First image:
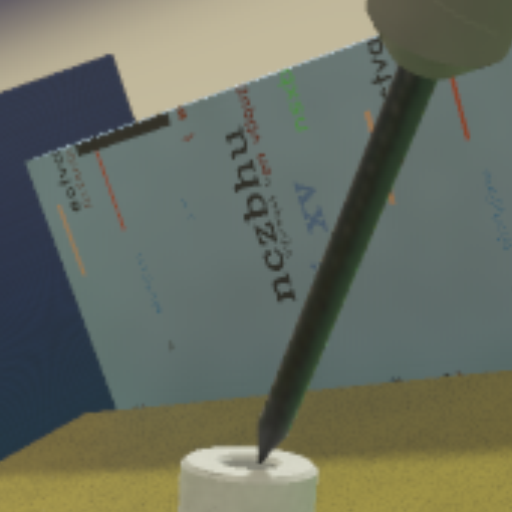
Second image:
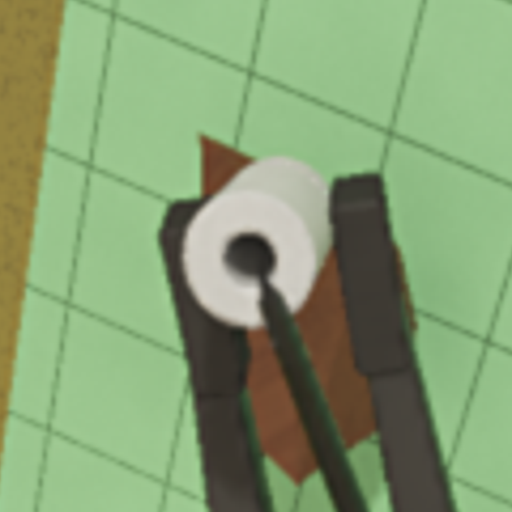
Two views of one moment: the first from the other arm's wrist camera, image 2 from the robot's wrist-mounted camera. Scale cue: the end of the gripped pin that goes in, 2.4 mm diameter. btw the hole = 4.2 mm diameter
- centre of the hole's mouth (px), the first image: (249, 461)
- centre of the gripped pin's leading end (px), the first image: (259, 461)
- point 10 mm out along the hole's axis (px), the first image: (258, 324)
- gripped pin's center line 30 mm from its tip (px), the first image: (408, 95)
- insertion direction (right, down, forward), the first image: [-0.04, 0.95, 0.31]
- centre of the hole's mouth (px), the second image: (249, 260)
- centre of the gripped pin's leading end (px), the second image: (260, 274)
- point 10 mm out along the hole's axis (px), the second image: (235, 280)
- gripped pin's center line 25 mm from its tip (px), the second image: (344, 492)
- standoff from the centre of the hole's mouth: 0.2 mm
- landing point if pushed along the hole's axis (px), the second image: (261, 274)
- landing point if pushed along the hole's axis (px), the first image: (259, 465)
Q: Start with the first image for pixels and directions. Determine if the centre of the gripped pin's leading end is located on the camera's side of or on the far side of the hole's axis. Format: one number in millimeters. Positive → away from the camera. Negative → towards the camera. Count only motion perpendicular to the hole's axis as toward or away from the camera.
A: -1.1
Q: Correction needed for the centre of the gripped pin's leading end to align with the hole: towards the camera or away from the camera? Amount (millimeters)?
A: away, 1.1 mm
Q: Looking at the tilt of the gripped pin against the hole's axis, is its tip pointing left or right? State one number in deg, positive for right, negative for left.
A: -13
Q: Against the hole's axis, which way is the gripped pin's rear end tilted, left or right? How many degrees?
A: right, 13 degrees
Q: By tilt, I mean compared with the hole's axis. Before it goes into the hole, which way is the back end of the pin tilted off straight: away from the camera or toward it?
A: The back end is tilted 31° toward the camera.
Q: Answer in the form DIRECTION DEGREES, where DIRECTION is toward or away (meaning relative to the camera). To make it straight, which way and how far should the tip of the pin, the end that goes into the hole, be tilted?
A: toward 31
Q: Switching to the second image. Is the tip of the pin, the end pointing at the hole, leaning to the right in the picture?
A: No
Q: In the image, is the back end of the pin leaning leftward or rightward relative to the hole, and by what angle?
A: Rightward, 17°
